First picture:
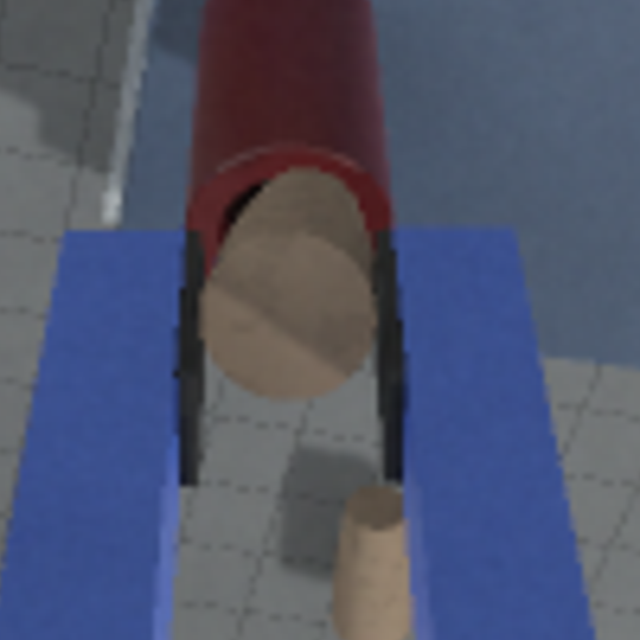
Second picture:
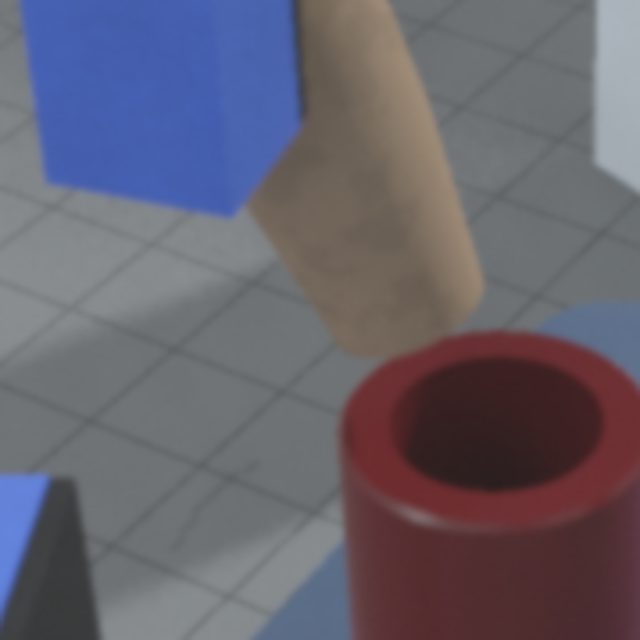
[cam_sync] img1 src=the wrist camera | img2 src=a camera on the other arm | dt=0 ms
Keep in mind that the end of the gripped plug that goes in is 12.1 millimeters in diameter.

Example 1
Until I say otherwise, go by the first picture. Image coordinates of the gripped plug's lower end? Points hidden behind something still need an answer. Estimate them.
(306, 222)

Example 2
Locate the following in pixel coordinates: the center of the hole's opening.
(289, 235)

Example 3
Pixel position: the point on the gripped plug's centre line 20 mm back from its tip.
(291, 298)

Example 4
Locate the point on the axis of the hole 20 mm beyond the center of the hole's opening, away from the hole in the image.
(290, 381)

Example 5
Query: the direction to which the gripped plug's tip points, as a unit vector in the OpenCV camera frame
[0.05, -0.23, 0.97]

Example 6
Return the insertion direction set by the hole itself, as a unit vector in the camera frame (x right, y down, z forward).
[-0.02, -0.54, 0.84]

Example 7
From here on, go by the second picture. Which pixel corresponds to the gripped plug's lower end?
(408, 308)

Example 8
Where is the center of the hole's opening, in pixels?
(497, 422)

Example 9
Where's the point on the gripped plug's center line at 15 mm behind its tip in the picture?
(311, 103)

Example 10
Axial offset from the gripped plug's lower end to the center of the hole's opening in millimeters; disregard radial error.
6 mm

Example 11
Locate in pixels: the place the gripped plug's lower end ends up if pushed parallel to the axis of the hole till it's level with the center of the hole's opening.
(412, 389)

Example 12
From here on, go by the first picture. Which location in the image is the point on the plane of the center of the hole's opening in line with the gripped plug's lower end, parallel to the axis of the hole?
(305, 181)

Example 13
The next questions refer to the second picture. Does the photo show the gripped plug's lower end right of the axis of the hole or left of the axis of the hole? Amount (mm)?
Left, 5 mm

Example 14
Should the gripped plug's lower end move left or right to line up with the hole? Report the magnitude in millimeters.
Right, 5 mm

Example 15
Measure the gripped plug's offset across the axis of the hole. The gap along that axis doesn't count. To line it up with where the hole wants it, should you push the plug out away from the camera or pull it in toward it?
Pull in

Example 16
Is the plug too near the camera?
No

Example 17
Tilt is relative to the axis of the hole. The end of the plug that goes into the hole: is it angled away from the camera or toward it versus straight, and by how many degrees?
Toward the camera, 3°

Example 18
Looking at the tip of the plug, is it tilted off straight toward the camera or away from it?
Toward

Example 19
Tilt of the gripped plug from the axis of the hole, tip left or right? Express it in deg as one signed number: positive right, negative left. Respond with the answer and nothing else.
19

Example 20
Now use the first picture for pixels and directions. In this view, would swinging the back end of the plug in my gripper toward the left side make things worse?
Yes
